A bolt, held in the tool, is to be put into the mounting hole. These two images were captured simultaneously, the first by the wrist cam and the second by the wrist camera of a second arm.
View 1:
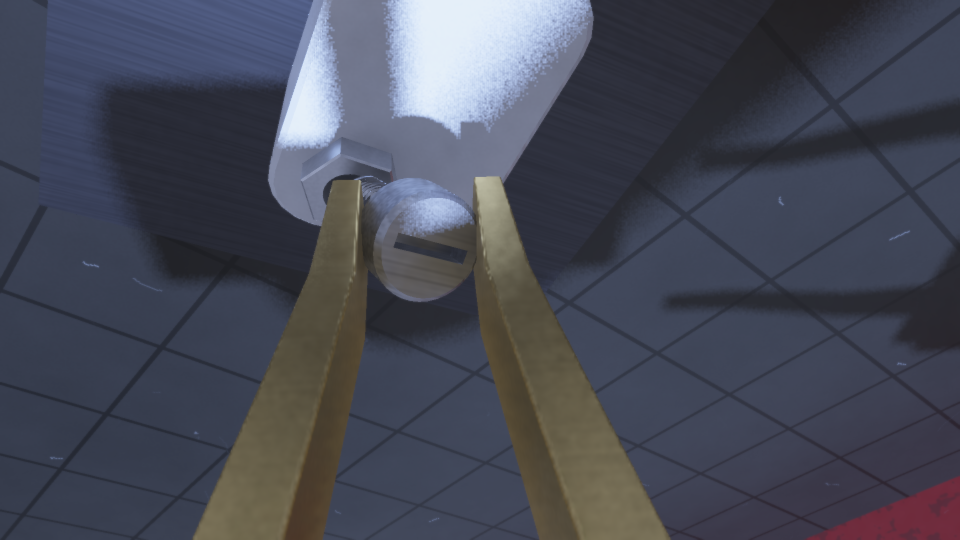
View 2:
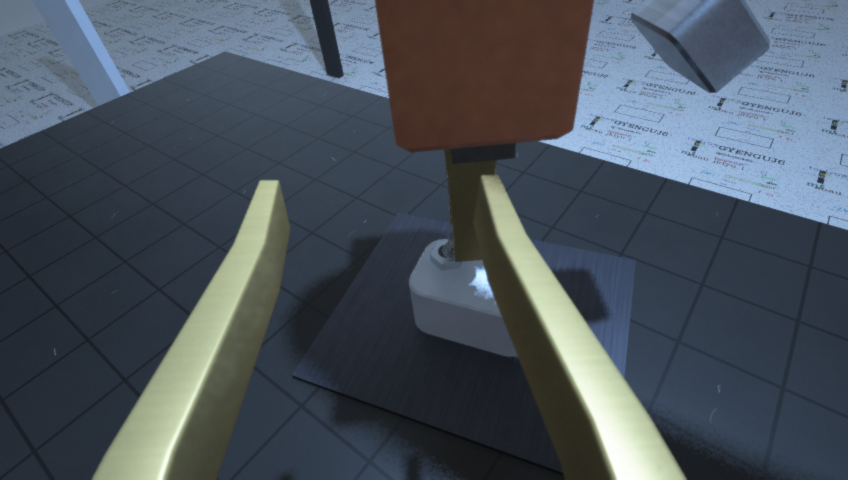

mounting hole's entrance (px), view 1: (351, 196)
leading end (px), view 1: (365, 198)
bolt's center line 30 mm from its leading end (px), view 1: (423, 243)
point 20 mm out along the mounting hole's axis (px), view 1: (346, 265)
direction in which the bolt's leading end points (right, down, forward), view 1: [-0.46, -0.33, 0.82]
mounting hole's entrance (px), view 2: (447, 250)
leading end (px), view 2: (450, 251)
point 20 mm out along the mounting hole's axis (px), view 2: (445, 225)
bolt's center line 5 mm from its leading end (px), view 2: (453, 248)
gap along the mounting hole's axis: 2.5 mm
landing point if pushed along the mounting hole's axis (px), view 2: (450, 254)
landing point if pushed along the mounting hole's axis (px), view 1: (365, 190)

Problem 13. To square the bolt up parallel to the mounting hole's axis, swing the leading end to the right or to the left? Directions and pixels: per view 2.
right

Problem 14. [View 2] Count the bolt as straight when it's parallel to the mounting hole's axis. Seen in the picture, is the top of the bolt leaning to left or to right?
right

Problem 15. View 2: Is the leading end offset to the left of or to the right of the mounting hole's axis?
right

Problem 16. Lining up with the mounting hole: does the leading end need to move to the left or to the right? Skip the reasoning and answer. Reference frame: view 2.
left

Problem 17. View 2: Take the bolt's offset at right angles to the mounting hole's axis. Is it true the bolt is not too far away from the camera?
Yes

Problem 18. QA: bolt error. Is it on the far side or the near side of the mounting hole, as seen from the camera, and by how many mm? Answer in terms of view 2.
Near side, 3.0 mm

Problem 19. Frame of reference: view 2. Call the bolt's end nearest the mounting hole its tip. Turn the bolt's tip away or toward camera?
toward

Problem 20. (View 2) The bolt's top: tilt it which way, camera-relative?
Away from the camera.

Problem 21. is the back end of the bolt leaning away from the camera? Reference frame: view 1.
no

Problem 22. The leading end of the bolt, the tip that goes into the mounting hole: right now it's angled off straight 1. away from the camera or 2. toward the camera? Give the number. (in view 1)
1
